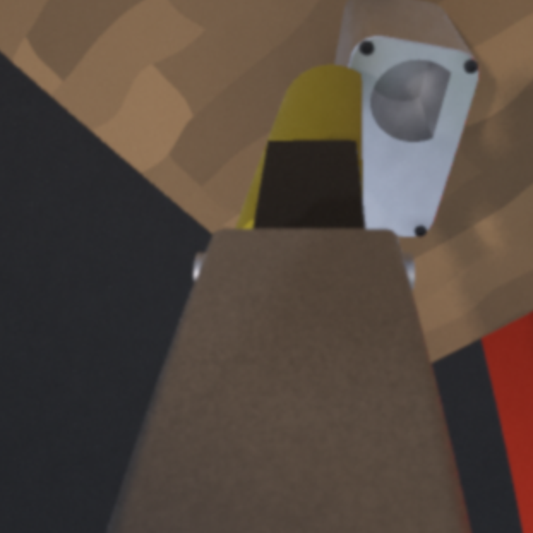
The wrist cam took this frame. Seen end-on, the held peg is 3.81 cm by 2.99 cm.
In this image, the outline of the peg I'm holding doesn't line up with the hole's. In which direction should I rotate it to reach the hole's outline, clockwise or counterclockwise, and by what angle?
Clockwise, 8°.
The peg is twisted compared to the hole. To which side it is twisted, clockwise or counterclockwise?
Counterclockwise
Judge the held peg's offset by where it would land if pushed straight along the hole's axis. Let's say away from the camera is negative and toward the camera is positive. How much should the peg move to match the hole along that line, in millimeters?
-11.0 mm
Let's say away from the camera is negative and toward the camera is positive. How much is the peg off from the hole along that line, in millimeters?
+11.0 mm
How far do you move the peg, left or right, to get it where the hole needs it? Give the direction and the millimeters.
33.6 mm right
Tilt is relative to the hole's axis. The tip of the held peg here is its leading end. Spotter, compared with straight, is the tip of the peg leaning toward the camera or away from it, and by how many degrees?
Away from the camera, 8°
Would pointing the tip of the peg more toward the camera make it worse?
No
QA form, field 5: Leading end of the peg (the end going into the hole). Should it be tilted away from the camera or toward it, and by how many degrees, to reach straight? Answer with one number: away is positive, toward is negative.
-8°
